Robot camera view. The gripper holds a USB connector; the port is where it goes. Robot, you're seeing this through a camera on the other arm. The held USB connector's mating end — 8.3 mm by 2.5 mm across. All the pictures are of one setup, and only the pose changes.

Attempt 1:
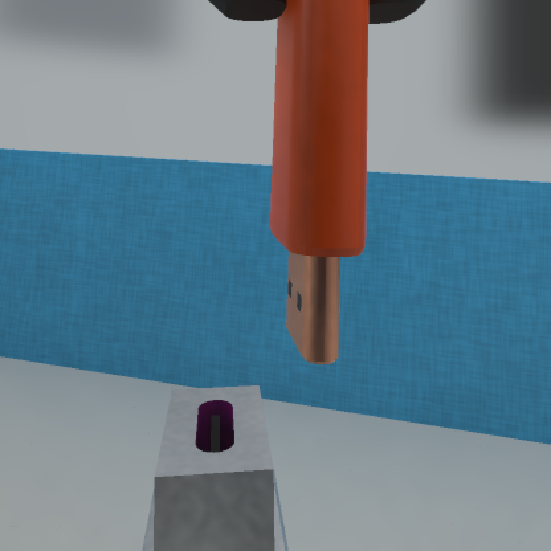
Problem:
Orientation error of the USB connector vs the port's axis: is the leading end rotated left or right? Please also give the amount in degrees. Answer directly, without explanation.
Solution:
left, 3°

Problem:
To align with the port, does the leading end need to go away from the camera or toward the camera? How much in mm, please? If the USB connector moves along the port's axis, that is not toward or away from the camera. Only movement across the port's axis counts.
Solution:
away, 8.0 mm

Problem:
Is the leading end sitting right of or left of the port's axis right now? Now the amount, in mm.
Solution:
right, 7.4 mm

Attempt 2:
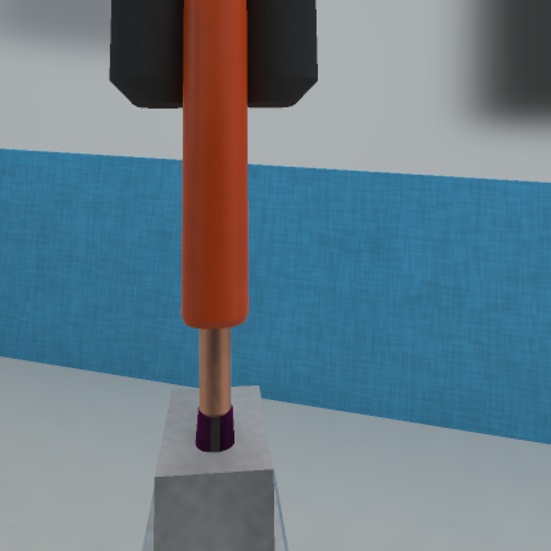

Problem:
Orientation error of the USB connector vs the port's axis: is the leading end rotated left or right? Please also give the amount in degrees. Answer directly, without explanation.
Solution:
0°

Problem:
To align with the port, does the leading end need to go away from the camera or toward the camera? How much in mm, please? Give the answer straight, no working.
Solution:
0.0 mm

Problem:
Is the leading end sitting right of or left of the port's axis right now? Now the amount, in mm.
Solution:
0.0 mm
